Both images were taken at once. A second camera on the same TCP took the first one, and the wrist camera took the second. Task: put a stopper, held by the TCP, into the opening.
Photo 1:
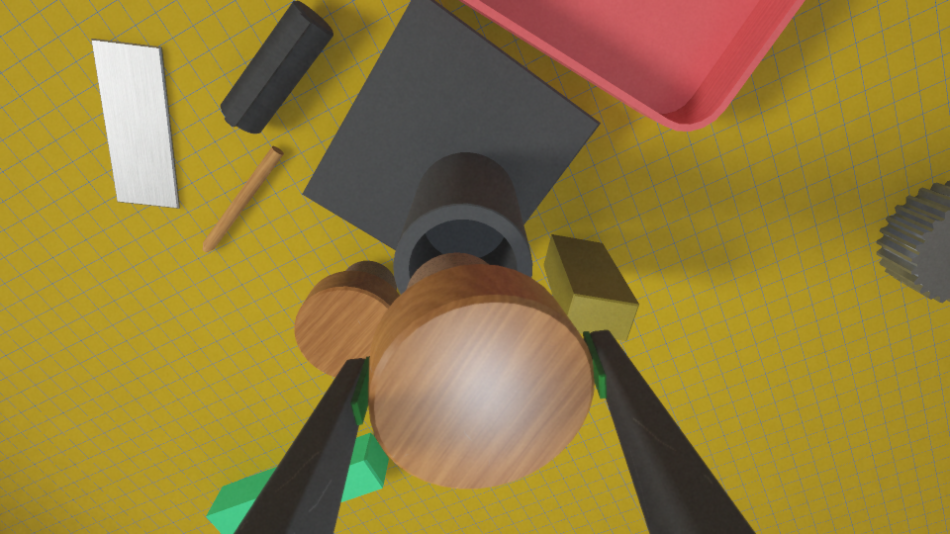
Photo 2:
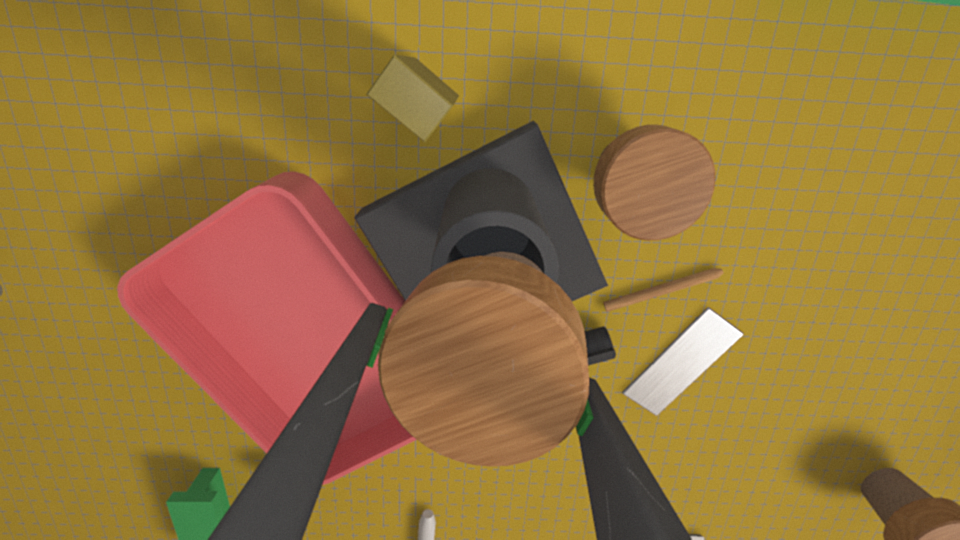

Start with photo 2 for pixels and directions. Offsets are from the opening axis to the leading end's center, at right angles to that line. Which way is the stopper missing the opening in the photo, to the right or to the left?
It's missing it to the right.
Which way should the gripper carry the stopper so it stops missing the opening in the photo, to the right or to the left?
It should carry it to the left.
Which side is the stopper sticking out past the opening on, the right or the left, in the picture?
right
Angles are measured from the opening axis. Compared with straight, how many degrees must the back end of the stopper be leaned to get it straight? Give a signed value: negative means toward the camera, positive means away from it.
+4°
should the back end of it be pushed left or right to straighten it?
right
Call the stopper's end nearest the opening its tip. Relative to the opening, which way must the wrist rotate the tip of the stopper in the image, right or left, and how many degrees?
Left, 9 degrees
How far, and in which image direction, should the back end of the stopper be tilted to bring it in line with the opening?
9° to the right
